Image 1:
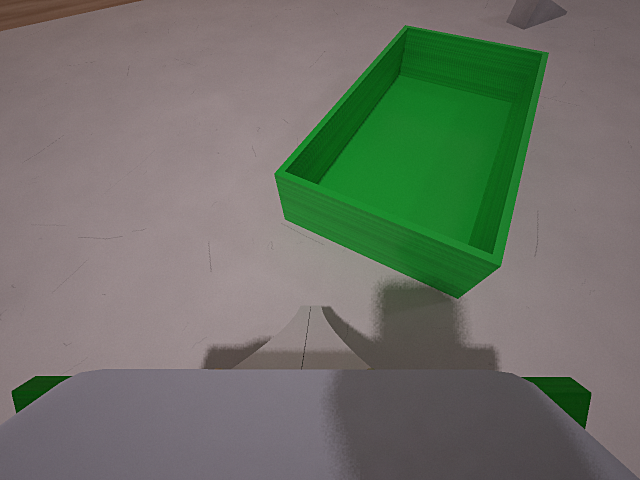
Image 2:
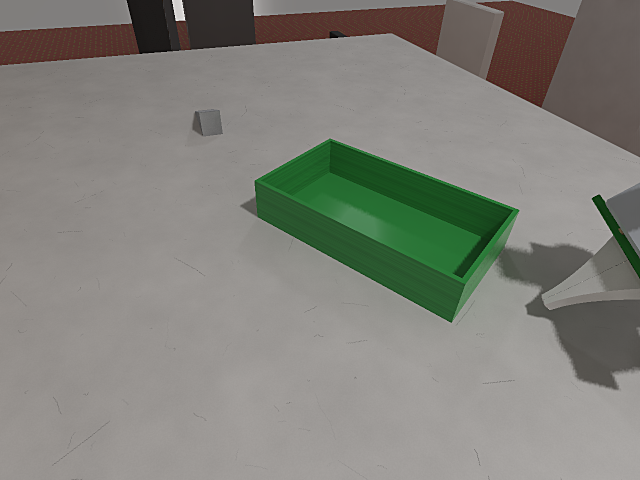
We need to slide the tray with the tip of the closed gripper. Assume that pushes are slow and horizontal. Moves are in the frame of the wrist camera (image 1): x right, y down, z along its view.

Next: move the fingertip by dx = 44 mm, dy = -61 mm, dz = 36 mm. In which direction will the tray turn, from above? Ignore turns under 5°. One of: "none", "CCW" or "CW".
none
